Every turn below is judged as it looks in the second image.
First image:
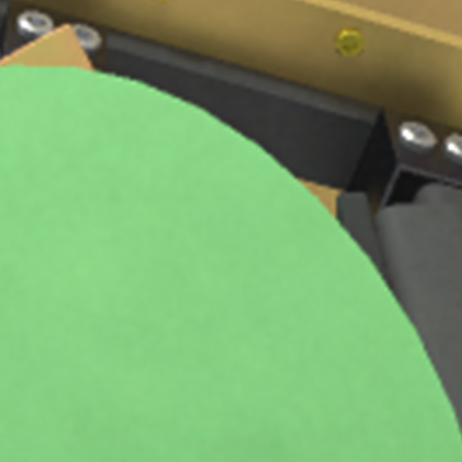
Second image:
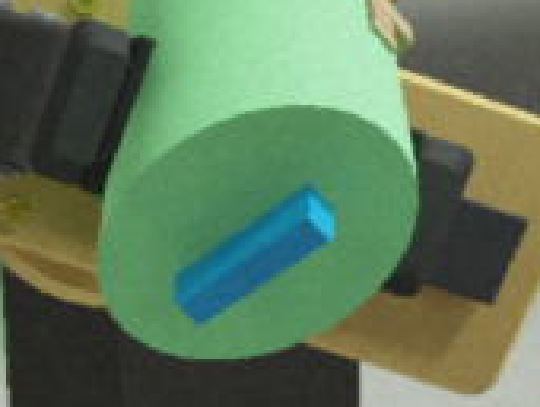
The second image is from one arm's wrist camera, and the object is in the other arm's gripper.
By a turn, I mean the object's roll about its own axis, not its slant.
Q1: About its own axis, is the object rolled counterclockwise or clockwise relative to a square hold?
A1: Clockwise
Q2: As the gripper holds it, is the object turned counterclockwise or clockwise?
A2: Clockwise
